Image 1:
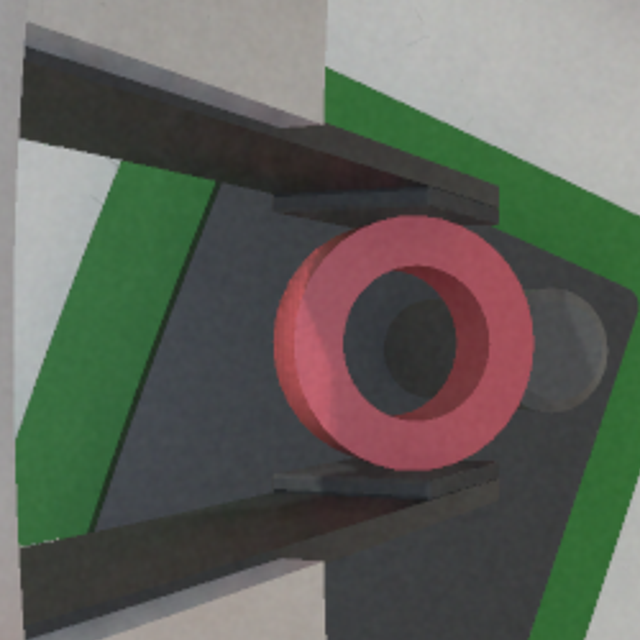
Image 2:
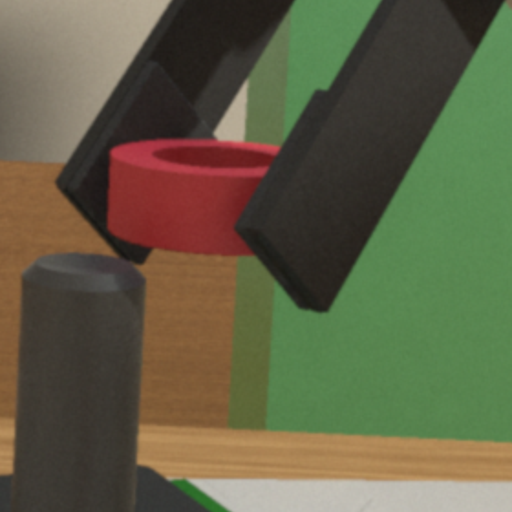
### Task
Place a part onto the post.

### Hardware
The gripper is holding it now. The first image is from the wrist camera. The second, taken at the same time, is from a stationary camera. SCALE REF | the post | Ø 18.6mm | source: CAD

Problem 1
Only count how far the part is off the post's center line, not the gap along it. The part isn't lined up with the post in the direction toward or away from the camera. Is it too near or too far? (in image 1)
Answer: Too near
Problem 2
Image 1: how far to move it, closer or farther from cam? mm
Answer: farther, 27 mm
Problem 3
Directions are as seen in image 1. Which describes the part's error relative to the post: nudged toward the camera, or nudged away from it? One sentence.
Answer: It's nudged toward the camera.
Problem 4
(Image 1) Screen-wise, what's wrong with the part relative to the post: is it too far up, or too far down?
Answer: It's too far up on the screen.
